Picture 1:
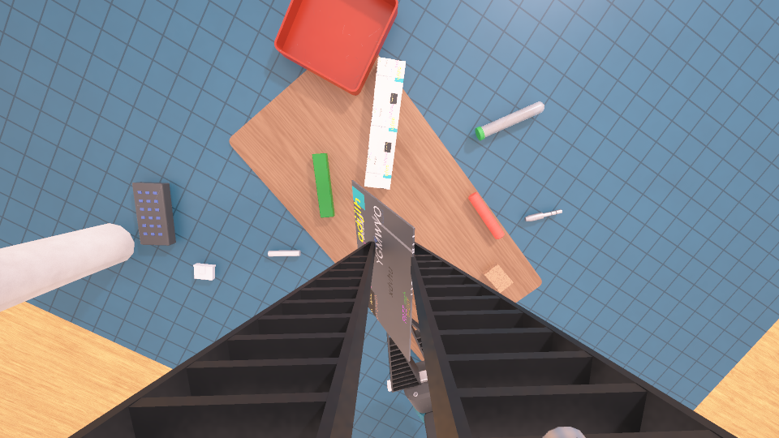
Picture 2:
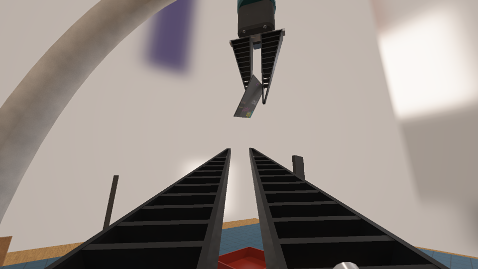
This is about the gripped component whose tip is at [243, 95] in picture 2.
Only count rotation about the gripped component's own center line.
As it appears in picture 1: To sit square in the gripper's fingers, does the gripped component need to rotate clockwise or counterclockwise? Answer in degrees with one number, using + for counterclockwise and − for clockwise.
-32

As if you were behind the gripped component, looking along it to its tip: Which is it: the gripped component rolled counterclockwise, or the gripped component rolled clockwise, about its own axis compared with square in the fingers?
Counterclockwise

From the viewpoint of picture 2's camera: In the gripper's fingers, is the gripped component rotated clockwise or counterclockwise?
Clockwise

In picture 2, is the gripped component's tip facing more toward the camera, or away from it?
Toward

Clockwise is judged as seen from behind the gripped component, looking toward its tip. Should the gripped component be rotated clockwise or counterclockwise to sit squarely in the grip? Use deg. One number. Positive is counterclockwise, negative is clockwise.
-32
